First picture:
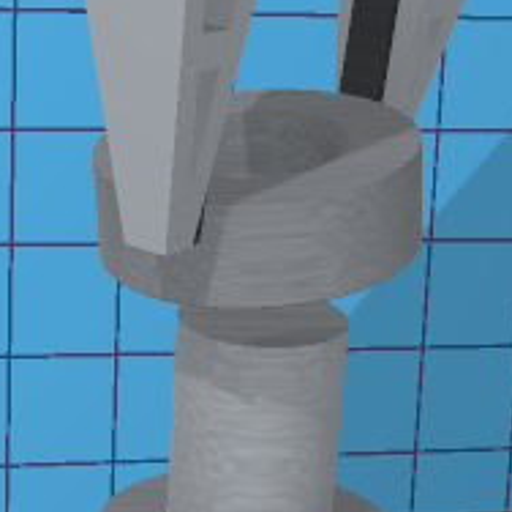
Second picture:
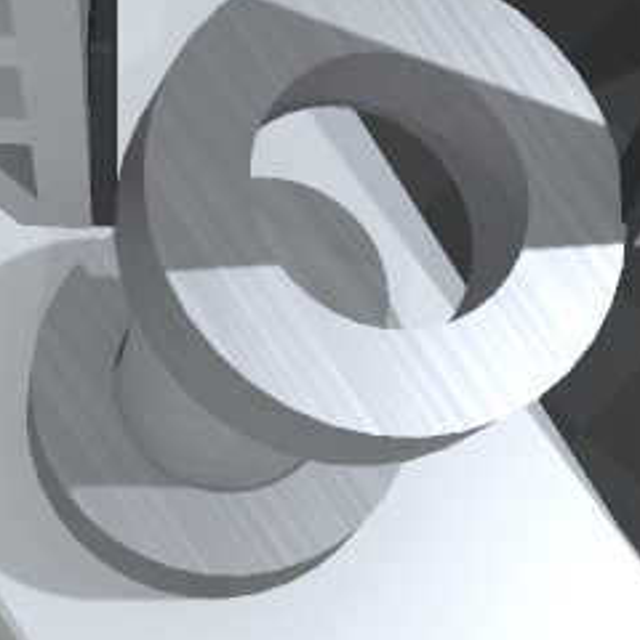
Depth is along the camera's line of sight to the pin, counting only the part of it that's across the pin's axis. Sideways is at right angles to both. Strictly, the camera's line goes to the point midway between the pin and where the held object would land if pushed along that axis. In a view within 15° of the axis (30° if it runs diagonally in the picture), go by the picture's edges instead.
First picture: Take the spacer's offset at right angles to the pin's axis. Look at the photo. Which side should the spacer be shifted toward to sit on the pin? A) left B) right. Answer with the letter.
B

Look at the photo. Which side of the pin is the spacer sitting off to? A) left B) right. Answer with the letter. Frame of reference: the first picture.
A

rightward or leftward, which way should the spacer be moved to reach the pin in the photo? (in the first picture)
rightward

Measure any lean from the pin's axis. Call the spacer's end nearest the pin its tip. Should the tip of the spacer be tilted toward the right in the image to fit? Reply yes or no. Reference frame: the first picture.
no

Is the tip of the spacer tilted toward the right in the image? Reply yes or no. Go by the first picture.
yes

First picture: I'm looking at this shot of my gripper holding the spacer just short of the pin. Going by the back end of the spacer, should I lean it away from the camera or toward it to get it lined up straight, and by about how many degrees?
Away from the camera, 3.9°

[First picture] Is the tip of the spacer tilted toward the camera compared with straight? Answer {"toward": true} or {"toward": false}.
{"toward": false}

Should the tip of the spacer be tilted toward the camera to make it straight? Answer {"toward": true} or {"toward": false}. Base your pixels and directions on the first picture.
{"toward": true}

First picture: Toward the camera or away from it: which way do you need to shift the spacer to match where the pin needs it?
Away
